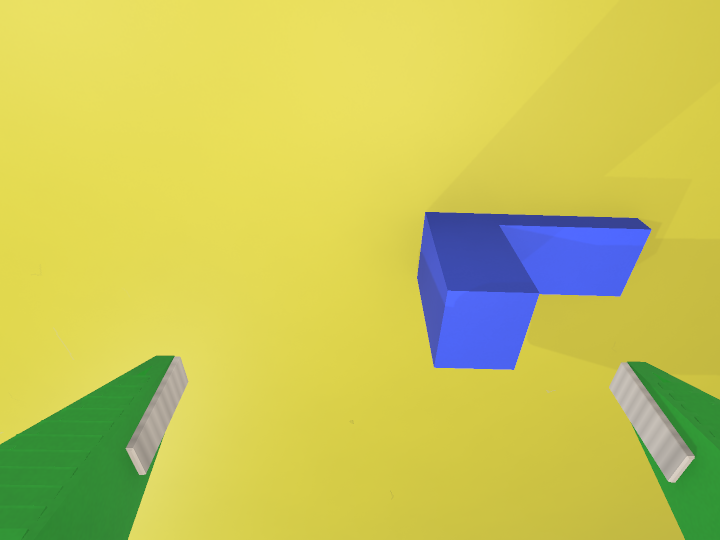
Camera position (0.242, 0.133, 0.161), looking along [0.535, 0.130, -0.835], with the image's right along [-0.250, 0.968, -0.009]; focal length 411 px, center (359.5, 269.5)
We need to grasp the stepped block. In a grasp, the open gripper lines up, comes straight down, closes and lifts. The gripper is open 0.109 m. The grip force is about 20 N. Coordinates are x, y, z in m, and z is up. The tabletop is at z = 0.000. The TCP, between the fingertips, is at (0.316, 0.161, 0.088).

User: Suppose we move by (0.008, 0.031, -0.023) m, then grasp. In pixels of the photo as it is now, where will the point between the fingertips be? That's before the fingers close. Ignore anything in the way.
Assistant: (479, 352)

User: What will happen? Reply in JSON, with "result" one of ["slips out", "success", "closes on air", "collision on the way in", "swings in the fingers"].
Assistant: {"result": "closes on air"}
